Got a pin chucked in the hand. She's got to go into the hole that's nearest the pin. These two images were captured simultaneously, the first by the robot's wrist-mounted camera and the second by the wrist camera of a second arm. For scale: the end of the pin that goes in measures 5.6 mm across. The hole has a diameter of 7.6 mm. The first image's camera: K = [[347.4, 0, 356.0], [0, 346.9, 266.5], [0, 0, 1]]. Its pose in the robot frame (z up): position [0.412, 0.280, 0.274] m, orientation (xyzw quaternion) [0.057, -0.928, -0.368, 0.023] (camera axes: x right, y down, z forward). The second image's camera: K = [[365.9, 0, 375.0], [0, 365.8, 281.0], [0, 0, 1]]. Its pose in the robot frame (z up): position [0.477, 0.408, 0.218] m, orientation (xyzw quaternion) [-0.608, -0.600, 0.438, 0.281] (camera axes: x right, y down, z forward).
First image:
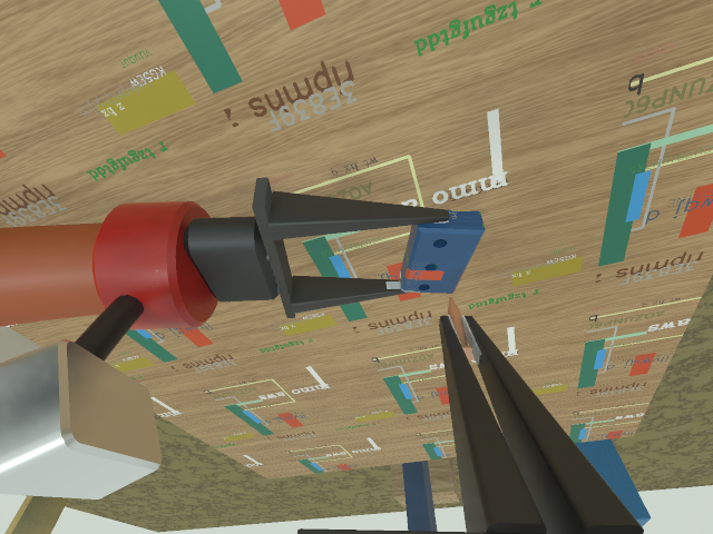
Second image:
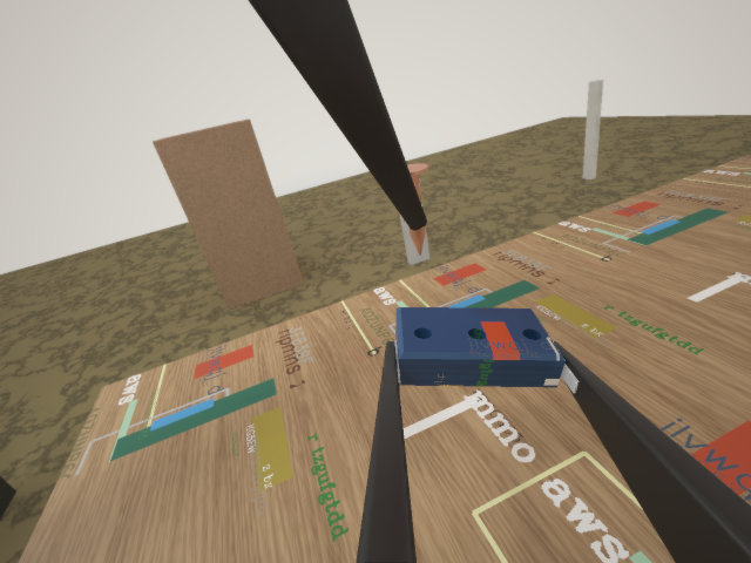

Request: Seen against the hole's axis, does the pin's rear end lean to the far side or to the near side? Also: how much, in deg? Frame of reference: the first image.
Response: near side, 9 deg
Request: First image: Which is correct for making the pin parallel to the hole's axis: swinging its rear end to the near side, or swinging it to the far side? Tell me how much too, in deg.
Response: far side, 9 deg
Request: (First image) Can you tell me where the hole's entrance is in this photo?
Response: (440, 243)
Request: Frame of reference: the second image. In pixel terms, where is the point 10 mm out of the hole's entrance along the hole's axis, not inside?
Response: (424, 313)
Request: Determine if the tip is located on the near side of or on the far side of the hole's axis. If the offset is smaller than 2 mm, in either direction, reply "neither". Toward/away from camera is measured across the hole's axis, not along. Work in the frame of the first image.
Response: near side
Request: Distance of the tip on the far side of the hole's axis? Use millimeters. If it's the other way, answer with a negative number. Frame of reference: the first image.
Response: -3.1
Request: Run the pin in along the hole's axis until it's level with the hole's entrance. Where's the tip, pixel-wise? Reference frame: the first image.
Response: (441, 240)
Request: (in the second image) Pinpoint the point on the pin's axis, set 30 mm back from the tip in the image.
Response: (410, 174)
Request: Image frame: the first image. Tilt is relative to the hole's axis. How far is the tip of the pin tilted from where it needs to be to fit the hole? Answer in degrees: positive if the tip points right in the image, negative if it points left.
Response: -2°
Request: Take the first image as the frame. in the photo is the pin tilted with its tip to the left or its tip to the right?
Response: left
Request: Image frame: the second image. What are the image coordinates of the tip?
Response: (420, 254)
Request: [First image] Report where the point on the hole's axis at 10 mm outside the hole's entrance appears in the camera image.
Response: (442, 258)
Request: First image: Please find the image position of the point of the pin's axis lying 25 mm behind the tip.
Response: (460, 341)
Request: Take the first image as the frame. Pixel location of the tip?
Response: (450, 297)
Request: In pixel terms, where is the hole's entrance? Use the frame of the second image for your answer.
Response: (422, 333)
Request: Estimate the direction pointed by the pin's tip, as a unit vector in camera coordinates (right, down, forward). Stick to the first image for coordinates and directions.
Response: [0.02, -0.70, 0.71]
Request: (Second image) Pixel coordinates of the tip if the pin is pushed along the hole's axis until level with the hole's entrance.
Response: (415, 333)
